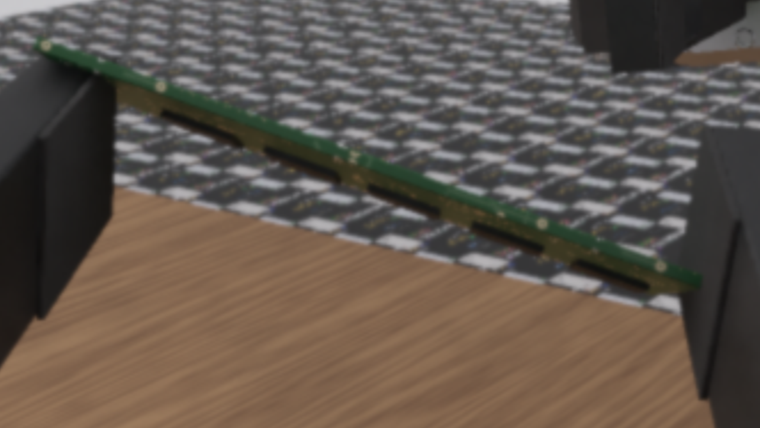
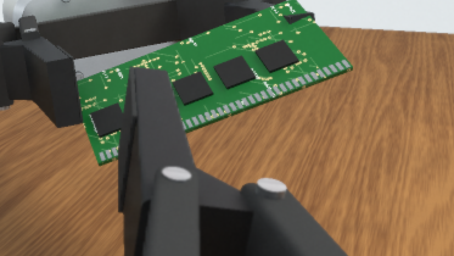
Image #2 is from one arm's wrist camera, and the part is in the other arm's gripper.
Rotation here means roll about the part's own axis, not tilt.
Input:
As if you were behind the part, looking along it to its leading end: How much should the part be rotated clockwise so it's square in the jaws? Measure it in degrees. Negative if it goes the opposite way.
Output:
-13

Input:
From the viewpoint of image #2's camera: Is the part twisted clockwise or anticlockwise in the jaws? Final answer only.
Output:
Anticlockwise

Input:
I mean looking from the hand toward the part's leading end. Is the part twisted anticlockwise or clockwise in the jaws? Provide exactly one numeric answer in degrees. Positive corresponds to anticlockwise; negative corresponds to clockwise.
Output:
-13
